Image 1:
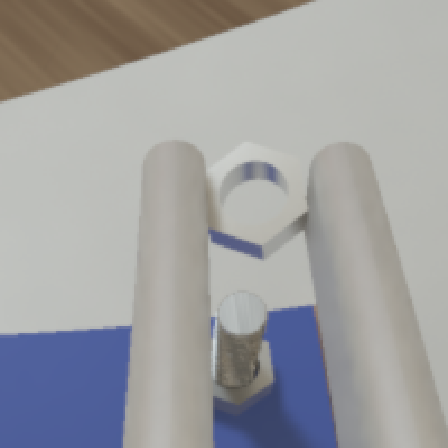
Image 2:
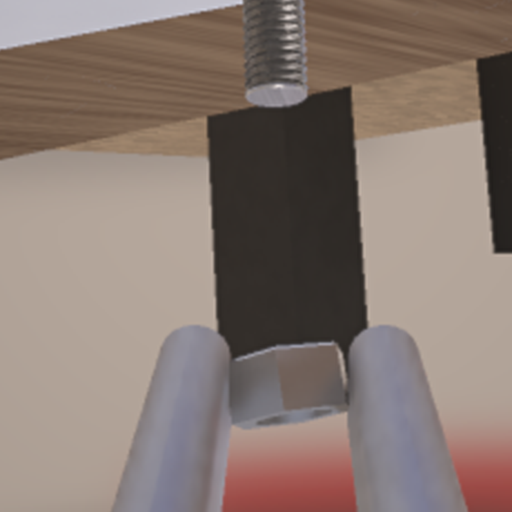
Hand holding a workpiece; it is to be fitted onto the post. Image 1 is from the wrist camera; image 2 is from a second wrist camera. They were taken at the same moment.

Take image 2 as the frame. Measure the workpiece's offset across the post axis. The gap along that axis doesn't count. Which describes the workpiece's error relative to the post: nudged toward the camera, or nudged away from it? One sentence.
It's nudged away from the camera.
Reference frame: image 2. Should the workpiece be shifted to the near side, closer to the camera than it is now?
Yes
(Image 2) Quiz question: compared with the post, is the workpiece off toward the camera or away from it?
Away from it
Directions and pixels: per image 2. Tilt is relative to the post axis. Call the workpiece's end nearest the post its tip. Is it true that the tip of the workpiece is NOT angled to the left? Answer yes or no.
no
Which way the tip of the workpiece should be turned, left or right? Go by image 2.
It should be turned to the right.
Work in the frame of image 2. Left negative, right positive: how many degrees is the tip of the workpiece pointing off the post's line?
-7°
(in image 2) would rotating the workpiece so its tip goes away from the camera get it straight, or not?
no
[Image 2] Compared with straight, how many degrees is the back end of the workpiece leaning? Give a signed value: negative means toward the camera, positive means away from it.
-8°
